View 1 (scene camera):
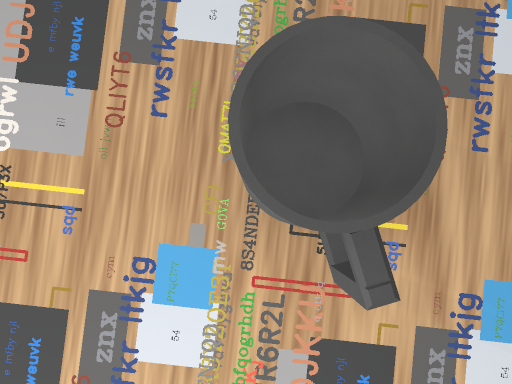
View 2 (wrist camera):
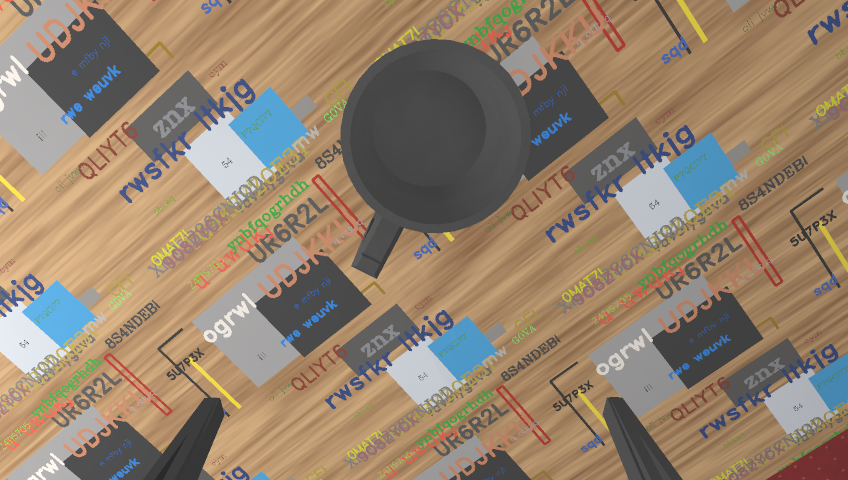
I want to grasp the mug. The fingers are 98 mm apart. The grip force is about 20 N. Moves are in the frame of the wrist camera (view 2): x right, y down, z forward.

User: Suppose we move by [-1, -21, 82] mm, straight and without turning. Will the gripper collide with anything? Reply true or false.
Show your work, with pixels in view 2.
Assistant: Path of the gripper's tip: [414, 406] to [415, 291]
Height above the table: 171 mm to 87 mm
Nothing is in the way.
Answer: false
